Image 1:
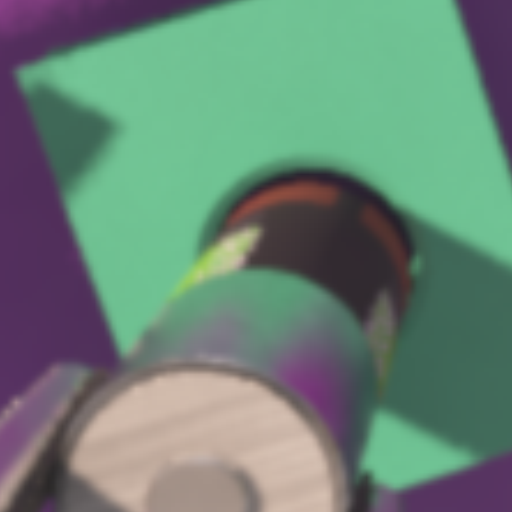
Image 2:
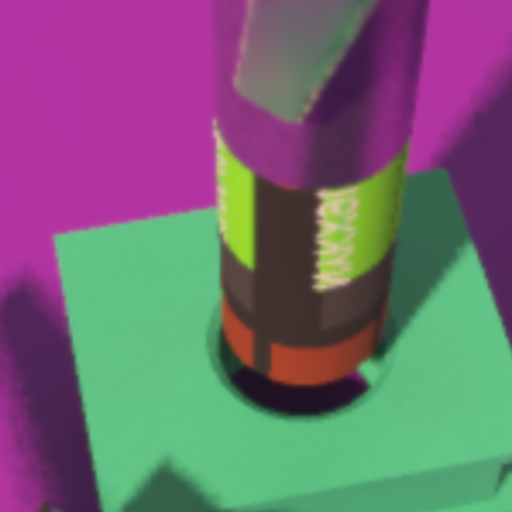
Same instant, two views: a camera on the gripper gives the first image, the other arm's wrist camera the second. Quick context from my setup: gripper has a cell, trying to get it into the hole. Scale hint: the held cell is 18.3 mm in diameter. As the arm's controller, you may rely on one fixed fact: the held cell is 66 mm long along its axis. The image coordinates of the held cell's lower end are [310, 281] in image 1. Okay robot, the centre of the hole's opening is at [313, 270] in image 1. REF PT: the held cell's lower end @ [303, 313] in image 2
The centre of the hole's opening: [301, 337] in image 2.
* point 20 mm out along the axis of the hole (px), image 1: [301, 316]
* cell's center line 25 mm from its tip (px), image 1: [277, 347]
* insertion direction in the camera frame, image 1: [-0.16, -0.18, 0.97]
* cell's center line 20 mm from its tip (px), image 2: [308, 215]
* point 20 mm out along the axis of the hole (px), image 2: [306, 236]
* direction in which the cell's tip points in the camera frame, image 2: [0.01, 0.52, 0.85]
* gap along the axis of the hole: 5 mm
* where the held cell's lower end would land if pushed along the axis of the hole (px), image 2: [302, 338]
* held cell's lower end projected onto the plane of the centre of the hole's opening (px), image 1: [313, 270]

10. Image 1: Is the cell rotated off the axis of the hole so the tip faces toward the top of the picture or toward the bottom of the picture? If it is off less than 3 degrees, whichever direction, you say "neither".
neither
